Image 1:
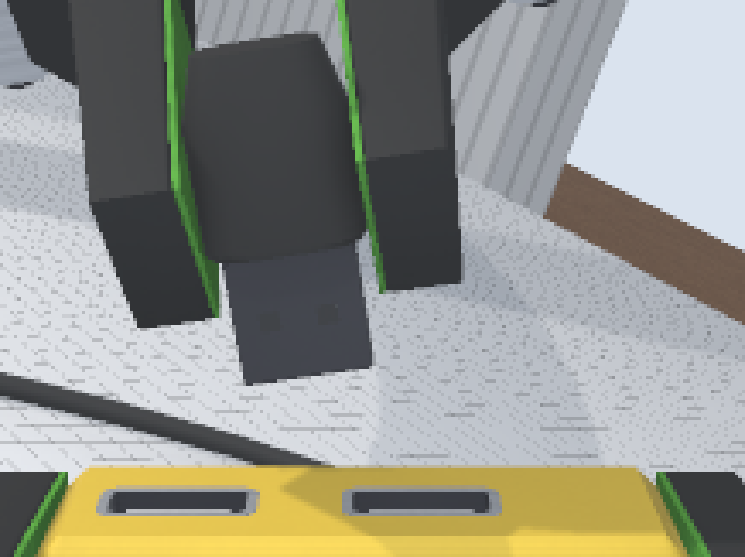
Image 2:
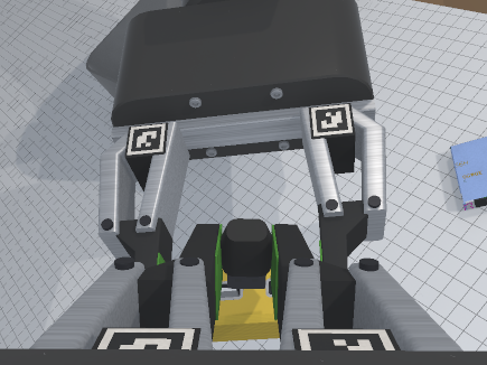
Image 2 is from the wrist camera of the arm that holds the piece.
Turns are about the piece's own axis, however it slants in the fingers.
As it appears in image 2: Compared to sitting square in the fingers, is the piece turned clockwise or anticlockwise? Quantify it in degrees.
0.0°
